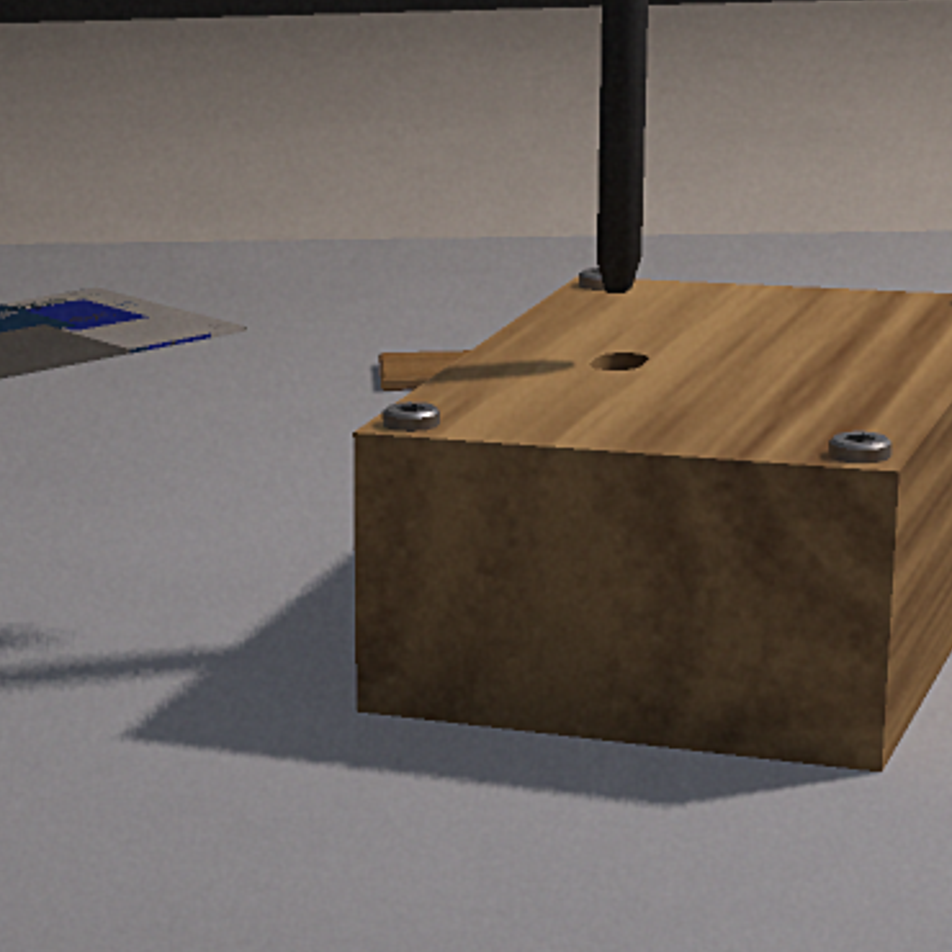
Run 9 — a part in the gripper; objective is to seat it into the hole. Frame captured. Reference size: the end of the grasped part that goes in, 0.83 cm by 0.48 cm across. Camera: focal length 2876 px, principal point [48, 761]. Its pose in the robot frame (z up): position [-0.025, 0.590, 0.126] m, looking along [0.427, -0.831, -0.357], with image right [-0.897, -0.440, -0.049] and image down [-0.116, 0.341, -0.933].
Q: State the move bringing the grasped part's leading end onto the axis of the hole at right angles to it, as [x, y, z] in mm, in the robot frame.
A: [-0.3, 0.1, 0.0]
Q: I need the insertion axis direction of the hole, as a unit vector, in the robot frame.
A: [0.00, 0.00, -1.00]
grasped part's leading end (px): [618, 289]
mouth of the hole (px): [619, 361]
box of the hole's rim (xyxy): [589, 352, 649, 370]
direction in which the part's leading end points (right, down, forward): [0.05, 0.93, 0.36]
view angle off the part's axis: 78 deg
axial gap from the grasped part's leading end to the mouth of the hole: 0.010 m
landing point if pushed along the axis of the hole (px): [617, 361]
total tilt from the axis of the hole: 0 deg
